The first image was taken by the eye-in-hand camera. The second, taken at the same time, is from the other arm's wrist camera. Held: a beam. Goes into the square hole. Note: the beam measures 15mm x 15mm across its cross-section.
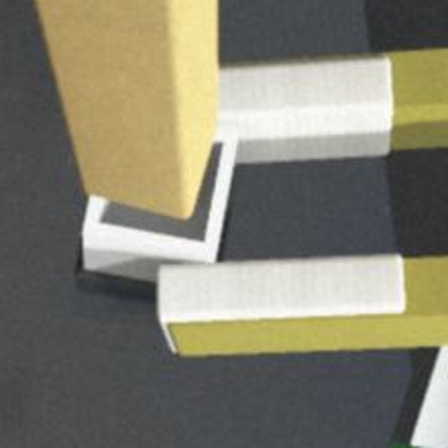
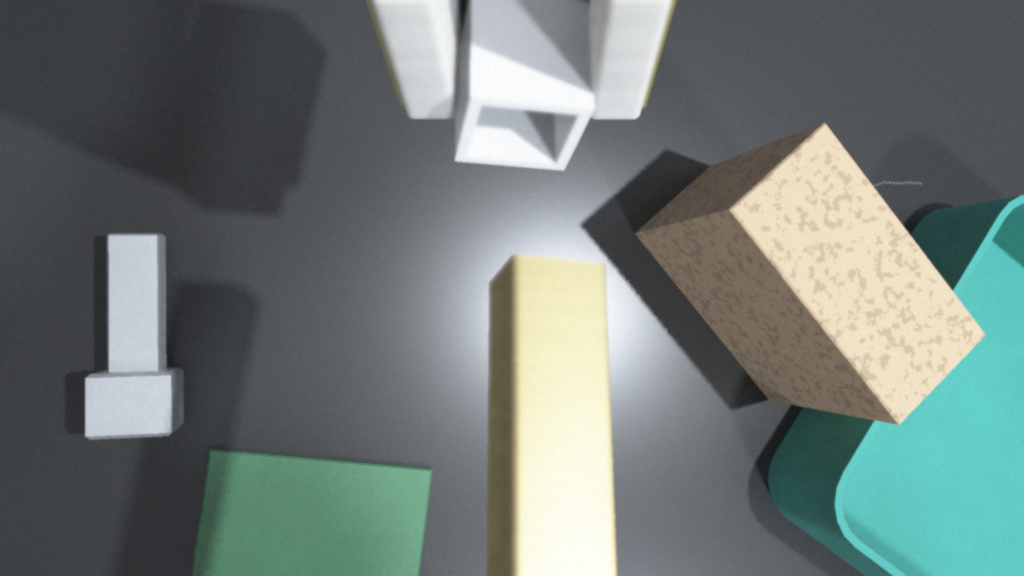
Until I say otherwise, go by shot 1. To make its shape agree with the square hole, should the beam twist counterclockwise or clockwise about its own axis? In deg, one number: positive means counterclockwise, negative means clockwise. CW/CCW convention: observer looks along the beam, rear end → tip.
5

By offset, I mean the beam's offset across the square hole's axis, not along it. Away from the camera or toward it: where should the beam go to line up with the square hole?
Away from it

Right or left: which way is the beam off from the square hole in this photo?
It's off to the left.

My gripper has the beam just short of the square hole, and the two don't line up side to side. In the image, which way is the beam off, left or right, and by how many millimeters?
Left, 1.9 mm

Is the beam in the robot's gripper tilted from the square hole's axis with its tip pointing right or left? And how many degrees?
right, 4 deg

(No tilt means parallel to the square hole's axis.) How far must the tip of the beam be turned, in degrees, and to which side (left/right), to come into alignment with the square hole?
4 degrees, left
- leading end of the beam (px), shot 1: (150, 154)
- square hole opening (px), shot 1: (161, 182)
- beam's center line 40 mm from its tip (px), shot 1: (135, 38)
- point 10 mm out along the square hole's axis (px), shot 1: (163, 161)
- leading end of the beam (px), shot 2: (545, 274)
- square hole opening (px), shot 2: (520, 136)
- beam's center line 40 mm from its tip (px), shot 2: (549, 539)
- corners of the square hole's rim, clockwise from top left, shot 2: (481, 105), (579, 114), (556, 164), (467, 156)
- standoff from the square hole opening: 23.8 mm
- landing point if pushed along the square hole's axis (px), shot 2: (541, 143)
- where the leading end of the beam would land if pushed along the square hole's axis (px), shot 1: (146, 205)
